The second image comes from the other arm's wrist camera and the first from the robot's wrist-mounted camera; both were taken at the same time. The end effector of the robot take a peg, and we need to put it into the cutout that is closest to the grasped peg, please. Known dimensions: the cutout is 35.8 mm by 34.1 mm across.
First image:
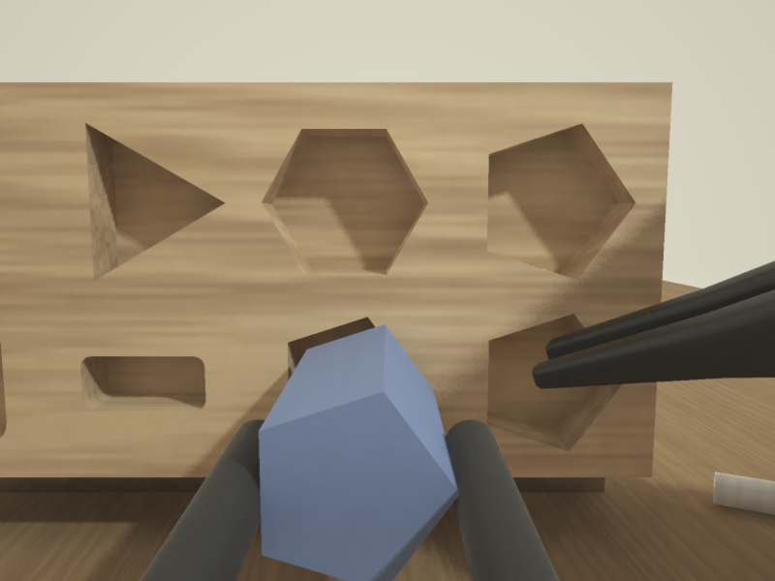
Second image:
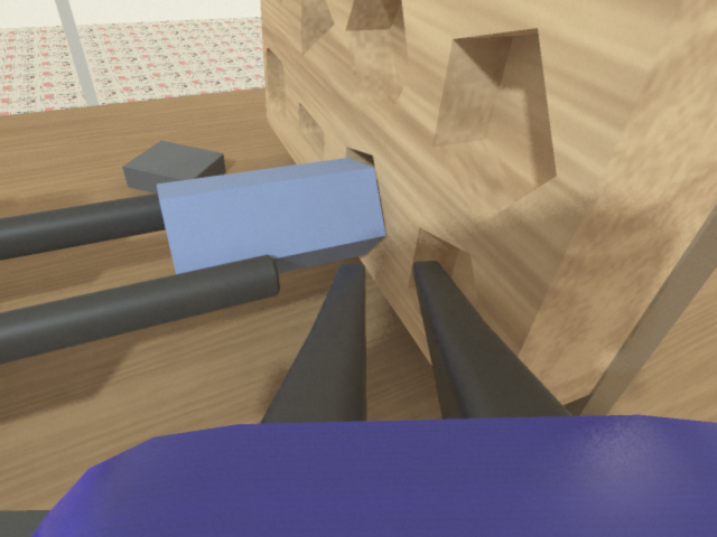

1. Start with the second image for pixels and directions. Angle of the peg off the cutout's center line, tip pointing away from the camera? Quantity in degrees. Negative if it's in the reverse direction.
0.0

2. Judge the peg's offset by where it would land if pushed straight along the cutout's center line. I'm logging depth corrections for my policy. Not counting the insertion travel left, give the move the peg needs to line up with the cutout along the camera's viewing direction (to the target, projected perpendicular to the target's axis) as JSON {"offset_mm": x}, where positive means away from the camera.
{"offset_mm": 3.3}

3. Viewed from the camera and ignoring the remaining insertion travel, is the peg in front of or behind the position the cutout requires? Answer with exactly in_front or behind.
in_front
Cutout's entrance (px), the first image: (346, 383)
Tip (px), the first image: (363, 389)
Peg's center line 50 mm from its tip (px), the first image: (353, 463)
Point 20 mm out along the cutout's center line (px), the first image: (340, 406)
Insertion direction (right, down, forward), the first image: [0.00, -0.12, 0.99]
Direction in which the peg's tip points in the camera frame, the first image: [0.00, -0.12, 0.99]
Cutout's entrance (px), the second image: (361, 195)
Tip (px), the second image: (362, 205)
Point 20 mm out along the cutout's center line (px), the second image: (306, 204)
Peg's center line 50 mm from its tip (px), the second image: (212, 232)
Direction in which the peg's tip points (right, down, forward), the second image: [0.92, -0.21, 0.34]
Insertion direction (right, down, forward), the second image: [0.92, -0.21, 0.34]
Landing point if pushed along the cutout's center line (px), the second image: (366, 204)
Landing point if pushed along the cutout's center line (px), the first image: (363, 387)

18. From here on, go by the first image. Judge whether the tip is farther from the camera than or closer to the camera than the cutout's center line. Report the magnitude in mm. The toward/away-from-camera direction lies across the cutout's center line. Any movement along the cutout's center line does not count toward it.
Farther, 0.2 mm
